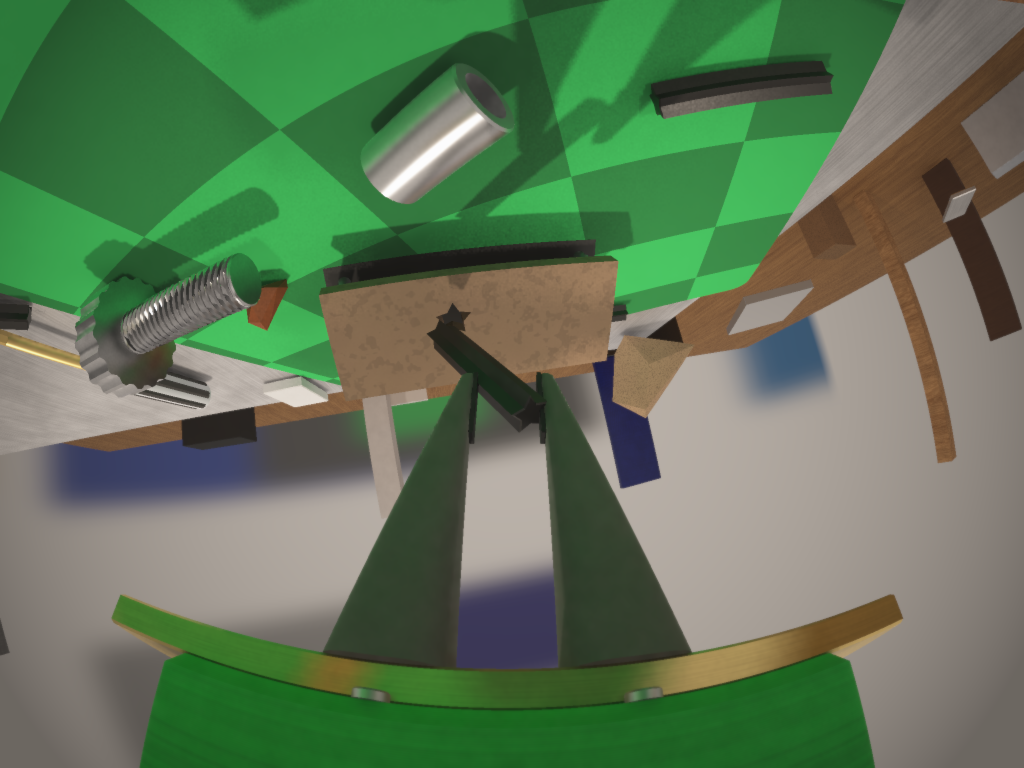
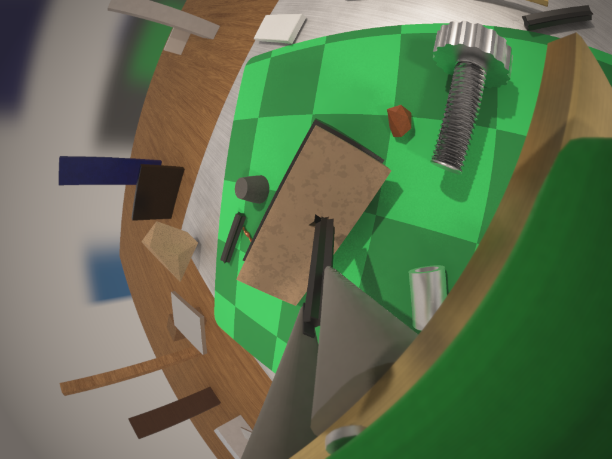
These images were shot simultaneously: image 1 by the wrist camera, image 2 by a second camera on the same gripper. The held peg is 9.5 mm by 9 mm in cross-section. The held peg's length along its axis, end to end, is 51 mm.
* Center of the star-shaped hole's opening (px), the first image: (453, 319)
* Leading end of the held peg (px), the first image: (440, 333)
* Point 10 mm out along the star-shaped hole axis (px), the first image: (458, 333)
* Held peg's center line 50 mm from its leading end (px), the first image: (527, 411)
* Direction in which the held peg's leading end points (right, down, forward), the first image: [-0.51, -0.44, 0.74]
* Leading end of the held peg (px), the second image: (325, 223)
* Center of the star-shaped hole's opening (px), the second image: (320, 224)
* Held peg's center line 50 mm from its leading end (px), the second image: (317, 319)
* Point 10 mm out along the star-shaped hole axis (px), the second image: (320, 233)
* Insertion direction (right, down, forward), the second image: [0.06, -0.48, 0.88]
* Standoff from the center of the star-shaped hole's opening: 8.4 mm
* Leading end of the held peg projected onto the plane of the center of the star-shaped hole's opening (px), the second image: (325, 215)
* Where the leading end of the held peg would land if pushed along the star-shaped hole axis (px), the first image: (437, 321)
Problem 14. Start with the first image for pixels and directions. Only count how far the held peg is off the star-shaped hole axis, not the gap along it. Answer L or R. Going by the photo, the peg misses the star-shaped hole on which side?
L
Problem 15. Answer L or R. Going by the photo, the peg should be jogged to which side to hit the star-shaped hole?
R
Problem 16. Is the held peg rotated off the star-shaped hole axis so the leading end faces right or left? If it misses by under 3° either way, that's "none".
Left
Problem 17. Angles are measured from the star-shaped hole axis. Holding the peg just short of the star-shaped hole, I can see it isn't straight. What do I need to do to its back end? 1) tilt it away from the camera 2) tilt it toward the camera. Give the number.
1
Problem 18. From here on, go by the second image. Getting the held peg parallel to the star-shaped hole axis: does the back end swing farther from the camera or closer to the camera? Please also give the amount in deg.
Closer, 16°
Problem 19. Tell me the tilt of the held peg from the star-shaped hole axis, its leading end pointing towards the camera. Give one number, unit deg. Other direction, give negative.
16
